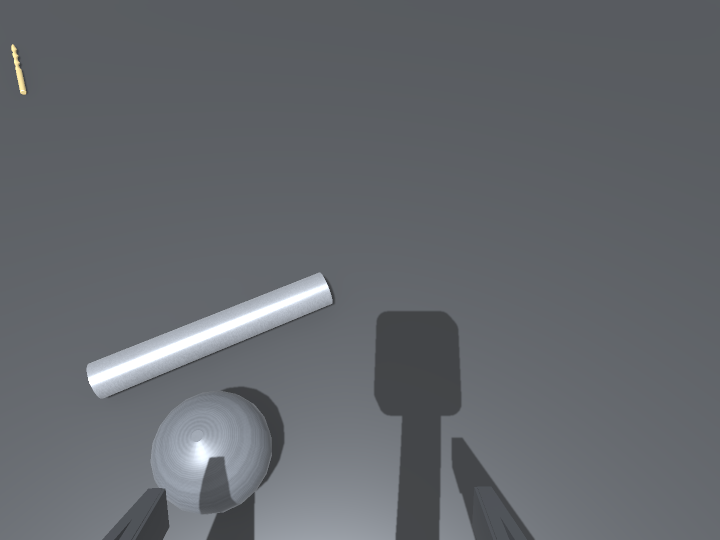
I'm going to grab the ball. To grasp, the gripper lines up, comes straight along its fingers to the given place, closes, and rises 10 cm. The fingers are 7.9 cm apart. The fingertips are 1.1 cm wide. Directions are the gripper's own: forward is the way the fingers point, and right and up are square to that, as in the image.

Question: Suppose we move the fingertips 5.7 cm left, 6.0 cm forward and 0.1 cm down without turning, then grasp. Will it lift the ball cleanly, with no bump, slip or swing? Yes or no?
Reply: No
